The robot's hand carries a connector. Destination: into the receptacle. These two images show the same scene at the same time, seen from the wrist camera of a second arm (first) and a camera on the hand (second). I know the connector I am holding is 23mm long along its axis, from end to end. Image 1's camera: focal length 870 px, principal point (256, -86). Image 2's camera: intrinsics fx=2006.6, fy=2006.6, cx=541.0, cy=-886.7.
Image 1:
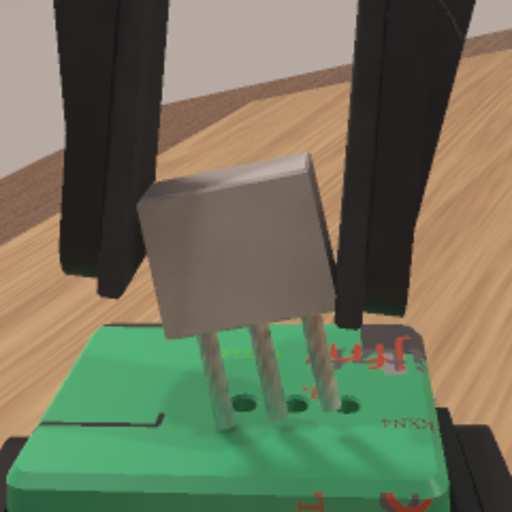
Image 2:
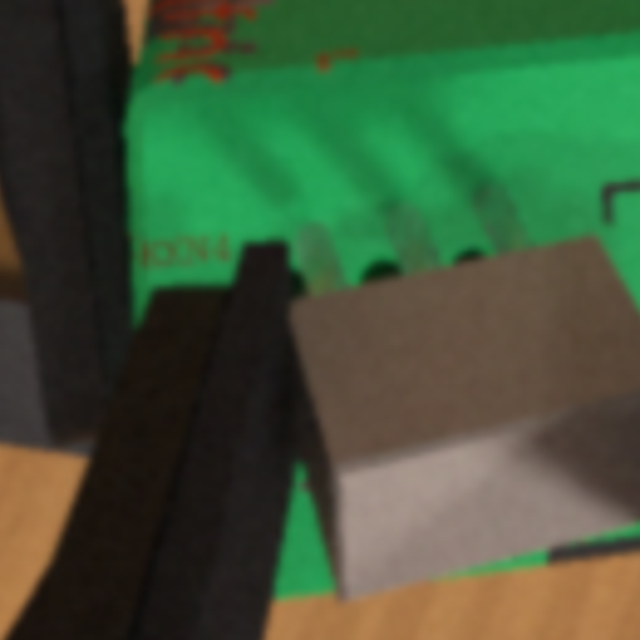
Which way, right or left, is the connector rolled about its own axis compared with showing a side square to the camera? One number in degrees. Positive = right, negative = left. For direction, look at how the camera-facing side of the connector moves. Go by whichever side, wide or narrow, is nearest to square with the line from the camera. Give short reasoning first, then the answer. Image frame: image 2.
Across its tip, its midline runs from (295, 243) to (506, 198)
Square to the camera, that would run from (303, 277) to (499, 165)
So it's rolled about 19° right
Final answer: 19
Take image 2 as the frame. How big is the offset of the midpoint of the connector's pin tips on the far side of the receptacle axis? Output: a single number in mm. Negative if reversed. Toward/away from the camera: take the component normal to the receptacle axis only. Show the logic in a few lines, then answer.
Image 2: tip at (402, 220), receptacle at (382, 285)
Image 1: tip at (278, 415), receptacle at (294, 403)
Let g be the gap along the axis, d the offset away from image 2's camera, and s the offset to the right in image 2
s ≈ 1.4 mm
In image 2 it looks -3.0 mm out along the axis: 0.51 g + 0.86 d - 0.01 s = -3.0
In image 1 it looks -0.9 mm out along the axis: 0.87 g + 0.48 d + 0.03 s = -0.9
Solving: g = 1.2 mm, d = -4.2 mm
Final answer: -4.2
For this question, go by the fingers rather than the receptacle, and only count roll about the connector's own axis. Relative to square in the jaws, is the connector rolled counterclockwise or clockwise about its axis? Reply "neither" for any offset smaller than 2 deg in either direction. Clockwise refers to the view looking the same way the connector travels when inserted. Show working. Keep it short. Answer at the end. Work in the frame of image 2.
Across its tip, its midline runs from (295, 243) to (506, 198)
Square in the fingers, that would run from (295, 243) to (506, 198)
So it's rolled about 0°
Final answer: neither
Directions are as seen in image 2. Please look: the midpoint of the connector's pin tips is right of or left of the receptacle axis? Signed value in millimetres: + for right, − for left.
1.4
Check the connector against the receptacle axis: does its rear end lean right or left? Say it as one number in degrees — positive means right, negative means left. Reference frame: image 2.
10
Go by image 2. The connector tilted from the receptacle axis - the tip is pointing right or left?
left
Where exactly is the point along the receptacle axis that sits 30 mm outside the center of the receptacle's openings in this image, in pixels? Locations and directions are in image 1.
(281, 99)
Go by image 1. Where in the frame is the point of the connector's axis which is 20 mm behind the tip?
(231, 206)
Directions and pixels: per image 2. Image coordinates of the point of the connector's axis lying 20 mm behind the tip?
(498, 451)
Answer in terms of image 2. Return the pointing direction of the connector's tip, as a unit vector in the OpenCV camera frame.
[-0.29, 0.00, 0.96]
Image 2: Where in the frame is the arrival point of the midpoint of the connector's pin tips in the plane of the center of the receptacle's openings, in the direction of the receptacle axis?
(401, 208)
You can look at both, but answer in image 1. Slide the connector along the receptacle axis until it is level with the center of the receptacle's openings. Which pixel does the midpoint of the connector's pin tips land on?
(278, 428)
